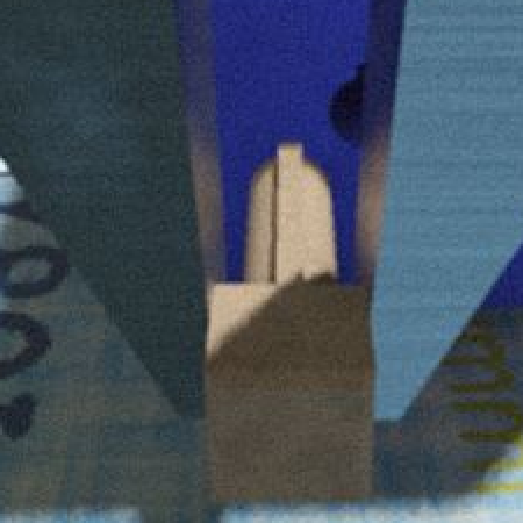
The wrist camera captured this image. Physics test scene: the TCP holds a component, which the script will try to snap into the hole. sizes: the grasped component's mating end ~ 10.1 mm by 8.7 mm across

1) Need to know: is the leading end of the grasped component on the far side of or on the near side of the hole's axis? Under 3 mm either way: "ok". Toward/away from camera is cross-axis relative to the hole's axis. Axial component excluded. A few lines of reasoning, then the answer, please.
Leading end at (290, 190), hole at (365, 111)
Gap along the axis ≈ 17.1 mm
Pushed straight in, it lands at (284, 127)
Its miss has a component of 1.2 px to the far side
Scale that way ≈ 7.71 px/mm
Offset = 1.2 / 7.71 = 0.2 mm
=> ok
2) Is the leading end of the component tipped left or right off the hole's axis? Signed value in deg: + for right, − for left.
2
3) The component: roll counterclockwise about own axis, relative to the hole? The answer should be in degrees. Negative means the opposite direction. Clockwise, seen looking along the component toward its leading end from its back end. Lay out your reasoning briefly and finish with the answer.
Across its leading end, its midline runs from (254, 190) to (325, 190)
Matched to the hole, that would run from (254, 190) to (325, 190)
So it's rolled about 0°
=> 0
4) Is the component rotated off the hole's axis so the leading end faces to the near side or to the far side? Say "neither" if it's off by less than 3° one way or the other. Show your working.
Leading end at (290, 190)
30 mm back along its center line: (290, 329)
If it were straight, that would be at (303, 345)
The difference has a component of 18.0 px to the near side
At about 9.52 px/mm, that's 18.0 / 9.52 = 1.9 mm
Its back end leans asin(1.9 / 30) = 4° that way, so its leading end points to the far side
=> Far side
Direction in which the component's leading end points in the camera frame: [0.00, -0.55, 0.84]
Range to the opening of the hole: 13.5 cm
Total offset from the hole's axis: 10.1 mm
